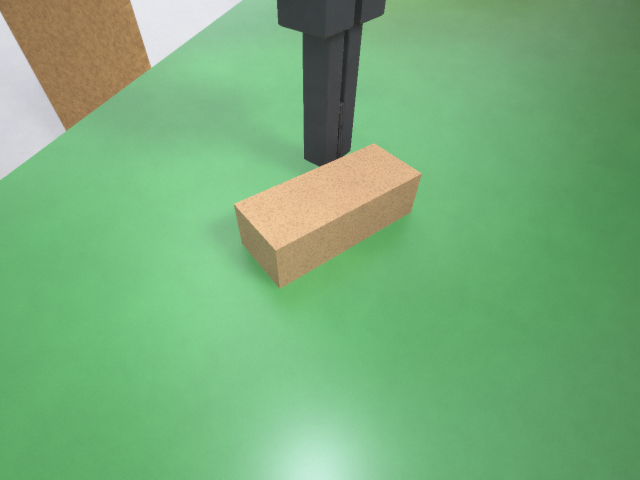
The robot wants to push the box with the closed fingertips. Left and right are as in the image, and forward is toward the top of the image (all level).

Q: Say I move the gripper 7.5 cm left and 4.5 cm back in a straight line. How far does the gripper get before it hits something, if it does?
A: All the way
